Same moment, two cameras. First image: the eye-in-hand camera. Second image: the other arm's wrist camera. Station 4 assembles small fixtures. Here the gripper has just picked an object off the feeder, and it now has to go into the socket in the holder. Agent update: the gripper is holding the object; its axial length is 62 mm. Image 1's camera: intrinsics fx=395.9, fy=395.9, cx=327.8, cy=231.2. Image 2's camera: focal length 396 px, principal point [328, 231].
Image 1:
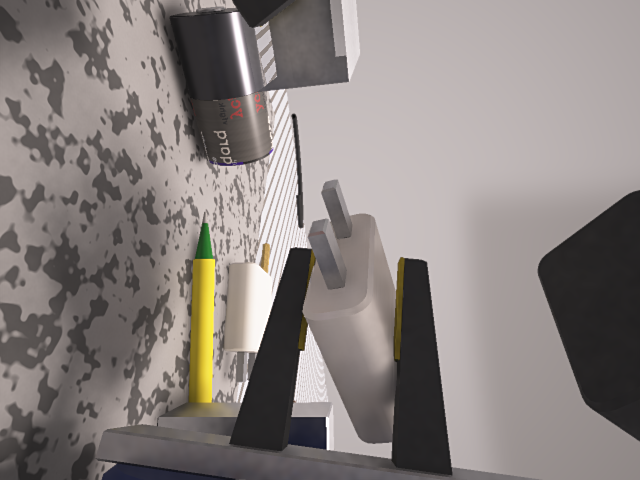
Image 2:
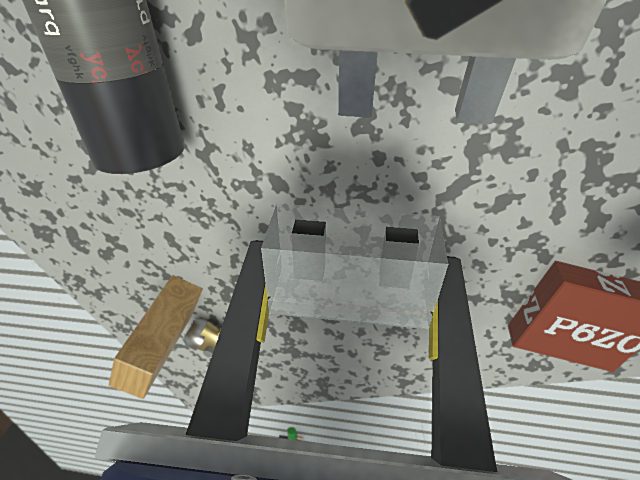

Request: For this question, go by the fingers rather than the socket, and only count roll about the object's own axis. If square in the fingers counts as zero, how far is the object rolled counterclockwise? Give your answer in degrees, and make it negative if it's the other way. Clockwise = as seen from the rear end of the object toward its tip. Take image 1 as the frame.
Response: 0
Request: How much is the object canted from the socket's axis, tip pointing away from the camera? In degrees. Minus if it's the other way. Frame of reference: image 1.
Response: 2
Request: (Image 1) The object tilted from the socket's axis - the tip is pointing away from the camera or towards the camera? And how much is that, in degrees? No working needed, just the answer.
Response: 2° away
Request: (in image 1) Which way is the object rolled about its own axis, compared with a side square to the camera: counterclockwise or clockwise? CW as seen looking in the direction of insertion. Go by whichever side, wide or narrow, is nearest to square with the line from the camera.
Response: counterclockwise
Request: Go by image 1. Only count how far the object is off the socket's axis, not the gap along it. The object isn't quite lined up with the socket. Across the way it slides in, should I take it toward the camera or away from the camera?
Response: away
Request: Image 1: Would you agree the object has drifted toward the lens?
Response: Yes
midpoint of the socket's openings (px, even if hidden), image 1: [317, 69]
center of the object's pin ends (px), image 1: [323, 203]
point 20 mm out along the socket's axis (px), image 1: [328, 154]
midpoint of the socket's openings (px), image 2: [355, 231]
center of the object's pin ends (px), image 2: [413, 115]
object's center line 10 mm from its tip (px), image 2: [422, 65]
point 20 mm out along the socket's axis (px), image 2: [361, 156]
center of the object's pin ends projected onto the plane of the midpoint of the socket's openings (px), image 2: [394, 230]
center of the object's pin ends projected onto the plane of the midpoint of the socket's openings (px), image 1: [305, 77]
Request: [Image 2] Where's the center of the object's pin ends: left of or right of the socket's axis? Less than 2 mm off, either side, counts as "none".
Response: right
